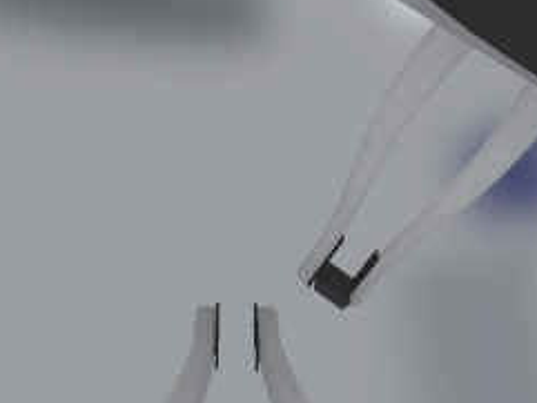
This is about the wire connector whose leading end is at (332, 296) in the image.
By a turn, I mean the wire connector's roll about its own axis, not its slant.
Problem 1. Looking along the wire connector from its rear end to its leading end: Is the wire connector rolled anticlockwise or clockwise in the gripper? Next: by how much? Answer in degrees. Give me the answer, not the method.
anticlockwise, 8°

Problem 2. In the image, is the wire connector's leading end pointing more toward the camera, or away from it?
toward

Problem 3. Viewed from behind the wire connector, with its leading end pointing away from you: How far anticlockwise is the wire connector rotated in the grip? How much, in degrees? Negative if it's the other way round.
8
